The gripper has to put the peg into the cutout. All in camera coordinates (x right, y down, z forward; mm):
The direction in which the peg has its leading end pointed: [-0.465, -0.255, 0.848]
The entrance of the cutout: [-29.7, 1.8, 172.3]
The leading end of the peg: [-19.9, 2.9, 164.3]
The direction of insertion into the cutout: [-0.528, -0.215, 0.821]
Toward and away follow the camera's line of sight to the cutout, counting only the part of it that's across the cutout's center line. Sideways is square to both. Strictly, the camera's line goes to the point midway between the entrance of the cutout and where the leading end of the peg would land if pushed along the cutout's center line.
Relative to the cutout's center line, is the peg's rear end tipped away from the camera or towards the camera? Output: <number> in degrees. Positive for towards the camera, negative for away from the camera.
2

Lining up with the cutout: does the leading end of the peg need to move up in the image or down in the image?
Down

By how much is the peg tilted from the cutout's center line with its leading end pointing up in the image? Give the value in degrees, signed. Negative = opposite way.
4

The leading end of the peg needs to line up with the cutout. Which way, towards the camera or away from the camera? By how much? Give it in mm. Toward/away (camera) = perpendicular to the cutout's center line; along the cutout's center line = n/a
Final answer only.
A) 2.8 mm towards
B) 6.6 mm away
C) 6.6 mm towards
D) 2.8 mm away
A
